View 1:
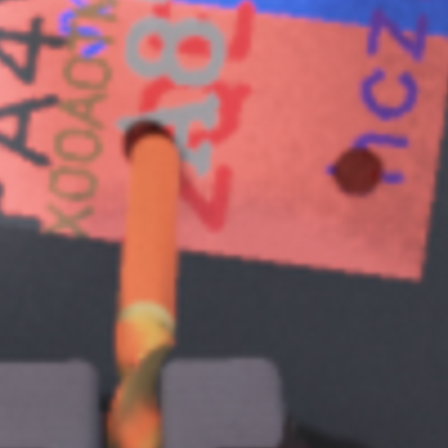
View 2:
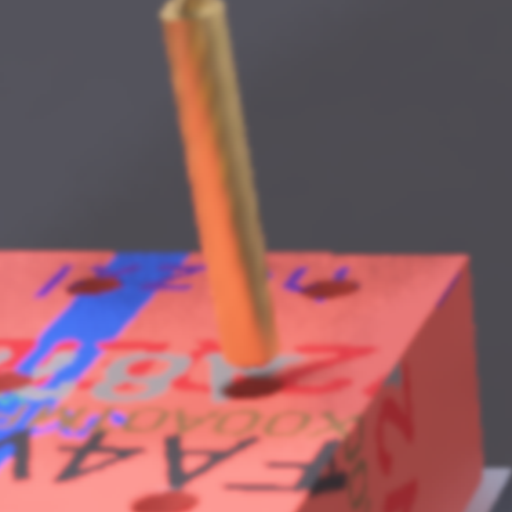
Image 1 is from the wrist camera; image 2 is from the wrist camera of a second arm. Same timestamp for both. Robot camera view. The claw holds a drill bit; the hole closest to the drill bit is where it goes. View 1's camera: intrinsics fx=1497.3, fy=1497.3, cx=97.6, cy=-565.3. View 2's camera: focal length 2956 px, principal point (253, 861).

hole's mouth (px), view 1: (147, 145)
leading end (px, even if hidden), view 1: (155, 157)
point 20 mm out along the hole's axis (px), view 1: (153, 260)
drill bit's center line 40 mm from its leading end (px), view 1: (140, 412)
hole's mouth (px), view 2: (253, 386)
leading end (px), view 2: (253, 358)
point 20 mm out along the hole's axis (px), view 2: (226, 151)
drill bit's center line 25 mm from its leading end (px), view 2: (202, 66)
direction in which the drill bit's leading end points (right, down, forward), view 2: [0.16, 0.81, 0.56]
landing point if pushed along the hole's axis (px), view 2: (255, 383)
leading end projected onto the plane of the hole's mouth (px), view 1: (154, 146)
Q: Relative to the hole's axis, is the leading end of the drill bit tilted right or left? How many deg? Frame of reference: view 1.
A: right, 3°
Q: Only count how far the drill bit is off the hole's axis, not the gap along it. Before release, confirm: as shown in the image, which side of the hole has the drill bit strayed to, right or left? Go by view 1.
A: Right
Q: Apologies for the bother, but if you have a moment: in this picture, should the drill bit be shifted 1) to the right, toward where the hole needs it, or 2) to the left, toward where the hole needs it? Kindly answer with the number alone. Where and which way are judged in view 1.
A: 2
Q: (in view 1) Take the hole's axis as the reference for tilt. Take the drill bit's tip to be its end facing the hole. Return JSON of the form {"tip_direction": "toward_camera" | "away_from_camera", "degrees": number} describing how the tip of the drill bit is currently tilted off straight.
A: {"tip_direction": "away_from_camera", "degrees": 3}
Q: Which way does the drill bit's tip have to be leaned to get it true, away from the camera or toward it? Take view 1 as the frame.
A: Toward
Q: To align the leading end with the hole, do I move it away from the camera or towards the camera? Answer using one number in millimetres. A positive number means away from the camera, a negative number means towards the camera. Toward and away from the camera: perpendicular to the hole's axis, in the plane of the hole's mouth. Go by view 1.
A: 0
